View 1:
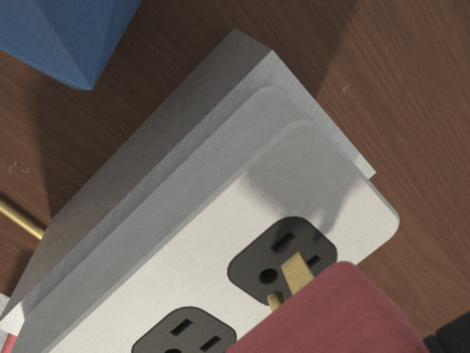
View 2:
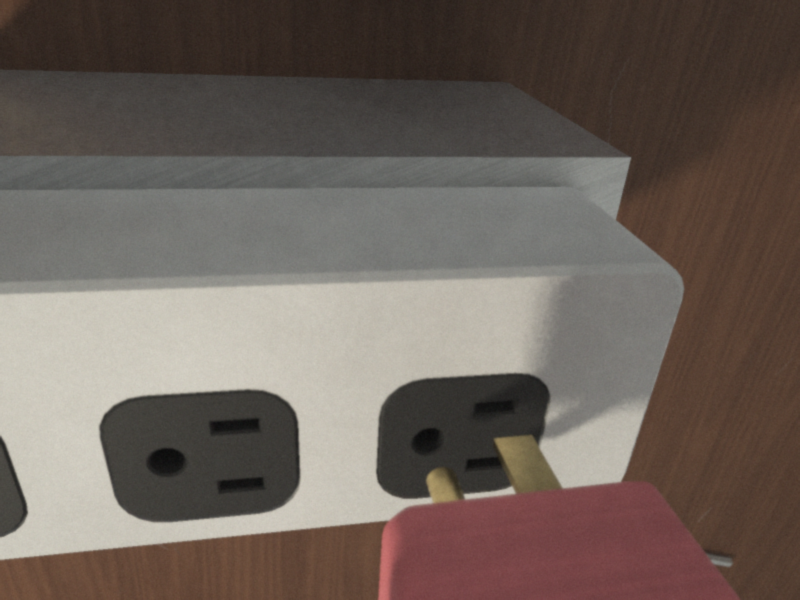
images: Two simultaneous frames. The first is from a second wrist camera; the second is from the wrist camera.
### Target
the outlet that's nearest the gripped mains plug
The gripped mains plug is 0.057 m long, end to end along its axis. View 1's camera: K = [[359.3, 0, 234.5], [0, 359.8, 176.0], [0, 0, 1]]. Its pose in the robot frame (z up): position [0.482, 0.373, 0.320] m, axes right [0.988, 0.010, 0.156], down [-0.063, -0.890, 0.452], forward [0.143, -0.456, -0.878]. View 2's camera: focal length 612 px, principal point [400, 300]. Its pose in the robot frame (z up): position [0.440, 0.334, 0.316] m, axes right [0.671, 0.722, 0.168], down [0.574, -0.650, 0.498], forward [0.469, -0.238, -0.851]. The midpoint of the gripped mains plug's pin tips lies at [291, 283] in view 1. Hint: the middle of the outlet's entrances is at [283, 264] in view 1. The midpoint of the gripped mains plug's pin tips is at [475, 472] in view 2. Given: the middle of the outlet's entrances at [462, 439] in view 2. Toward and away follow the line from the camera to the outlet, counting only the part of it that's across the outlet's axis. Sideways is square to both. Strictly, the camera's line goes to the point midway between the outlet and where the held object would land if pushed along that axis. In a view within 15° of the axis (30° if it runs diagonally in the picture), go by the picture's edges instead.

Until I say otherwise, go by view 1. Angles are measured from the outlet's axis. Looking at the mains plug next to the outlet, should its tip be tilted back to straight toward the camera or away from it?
Its tip should be tilted back toward the camera.
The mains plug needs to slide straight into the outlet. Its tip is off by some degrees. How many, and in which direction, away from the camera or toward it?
2 degrees, away from the camera.
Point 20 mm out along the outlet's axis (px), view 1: [305, 318]
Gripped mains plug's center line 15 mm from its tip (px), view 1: [309, 325]
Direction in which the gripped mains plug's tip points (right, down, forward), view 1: [-0.15, -0.41, 0.90]
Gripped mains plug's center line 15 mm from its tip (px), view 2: [508, 549]
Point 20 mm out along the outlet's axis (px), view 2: [498, 535]
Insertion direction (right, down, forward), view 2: [-0.17, -0.50, 0.85]
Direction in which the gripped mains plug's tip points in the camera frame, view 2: [-0.20, -0.47, 0.86]
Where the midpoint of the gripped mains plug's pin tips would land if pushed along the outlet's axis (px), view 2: [463, 438]
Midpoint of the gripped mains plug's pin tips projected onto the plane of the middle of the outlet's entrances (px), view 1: [283, 264]
